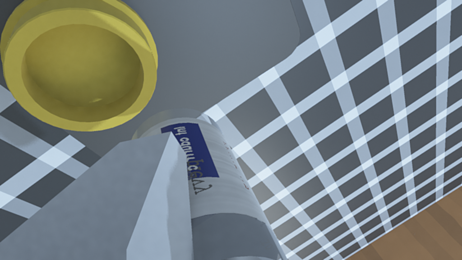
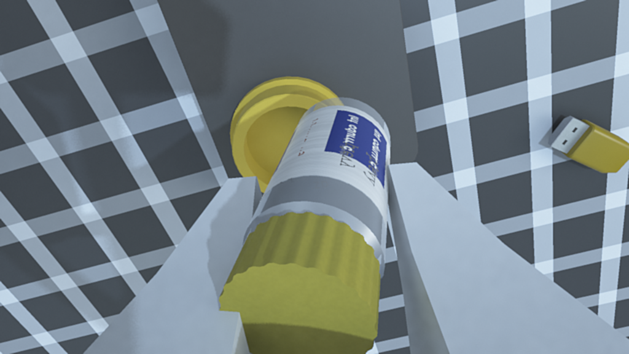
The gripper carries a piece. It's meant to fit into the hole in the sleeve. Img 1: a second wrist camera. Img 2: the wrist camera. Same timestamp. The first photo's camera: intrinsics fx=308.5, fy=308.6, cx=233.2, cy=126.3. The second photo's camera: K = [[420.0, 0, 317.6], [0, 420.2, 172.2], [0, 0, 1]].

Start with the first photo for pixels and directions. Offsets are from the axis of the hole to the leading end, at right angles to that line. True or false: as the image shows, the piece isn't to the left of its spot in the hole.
True
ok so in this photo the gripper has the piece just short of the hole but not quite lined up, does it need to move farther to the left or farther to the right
farther to the left
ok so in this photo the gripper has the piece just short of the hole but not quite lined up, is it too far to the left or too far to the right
too far to the right
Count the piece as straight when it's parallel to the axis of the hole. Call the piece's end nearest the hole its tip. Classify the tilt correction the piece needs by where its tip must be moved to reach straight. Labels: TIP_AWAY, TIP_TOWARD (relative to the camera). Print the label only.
TIP_TOWARD
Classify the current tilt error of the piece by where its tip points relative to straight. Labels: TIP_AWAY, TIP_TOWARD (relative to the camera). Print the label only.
TIP_AWAY
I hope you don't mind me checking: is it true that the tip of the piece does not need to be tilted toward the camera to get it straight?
No
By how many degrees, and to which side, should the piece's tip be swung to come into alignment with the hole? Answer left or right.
5 degrees, left
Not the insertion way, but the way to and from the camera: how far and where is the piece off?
10.3 mm too far from the camera
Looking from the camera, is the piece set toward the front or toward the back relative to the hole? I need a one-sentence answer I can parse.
It is set toward the back.
